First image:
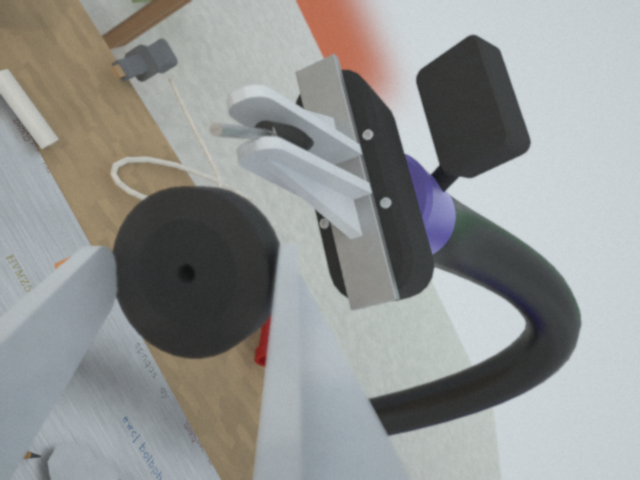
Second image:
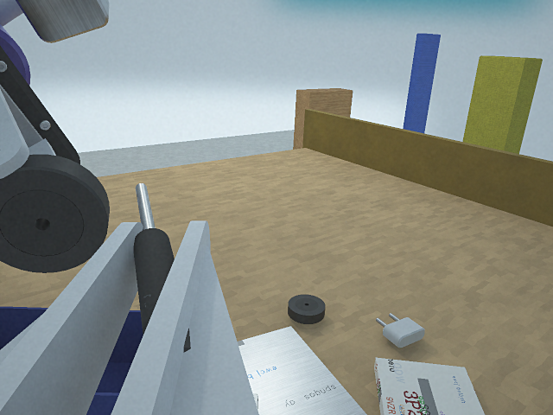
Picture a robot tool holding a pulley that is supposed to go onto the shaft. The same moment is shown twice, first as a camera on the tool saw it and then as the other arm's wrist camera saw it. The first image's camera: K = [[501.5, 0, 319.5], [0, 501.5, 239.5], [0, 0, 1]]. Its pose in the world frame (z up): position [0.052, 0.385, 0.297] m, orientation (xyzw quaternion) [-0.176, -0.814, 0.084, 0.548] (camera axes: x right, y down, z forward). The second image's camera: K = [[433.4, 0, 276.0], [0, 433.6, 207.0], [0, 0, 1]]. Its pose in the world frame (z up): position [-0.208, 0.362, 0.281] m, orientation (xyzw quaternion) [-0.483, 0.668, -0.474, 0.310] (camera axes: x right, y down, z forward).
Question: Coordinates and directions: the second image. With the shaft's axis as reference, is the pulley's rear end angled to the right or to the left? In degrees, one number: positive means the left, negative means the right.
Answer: -3.5
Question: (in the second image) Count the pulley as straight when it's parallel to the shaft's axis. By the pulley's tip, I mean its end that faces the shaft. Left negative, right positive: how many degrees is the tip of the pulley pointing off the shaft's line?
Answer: -3.5°
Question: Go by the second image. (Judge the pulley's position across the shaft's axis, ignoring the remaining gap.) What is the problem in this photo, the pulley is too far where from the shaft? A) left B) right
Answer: A
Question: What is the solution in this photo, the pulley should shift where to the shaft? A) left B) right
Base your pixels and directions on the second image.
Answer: B
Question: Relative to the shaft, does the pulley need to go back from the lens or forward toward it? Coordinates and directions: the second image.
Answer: Forward toward the lens, 18 mm.
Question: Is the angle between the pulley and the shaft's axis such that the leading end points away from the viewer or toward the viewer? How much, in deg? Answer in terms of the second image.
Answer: 1.5 degrees away
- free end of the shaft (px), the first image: (215, 129)
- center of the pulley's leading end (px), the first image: (209, 266)
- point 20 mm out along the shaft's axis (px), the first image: (175, 124)
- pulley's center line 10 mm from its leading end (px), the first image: (190, 272)
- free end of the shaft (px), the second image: (141, 188)
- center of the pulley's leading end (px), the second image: (42, 224)
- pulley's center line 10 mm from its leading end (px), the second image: (47, 210)
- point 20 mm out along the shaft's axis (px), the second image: (137, 166)
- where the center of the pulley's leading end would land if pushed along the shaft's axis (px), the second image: (40, 233)
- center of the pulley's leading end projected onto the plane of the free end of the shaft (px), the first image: (220, 261)
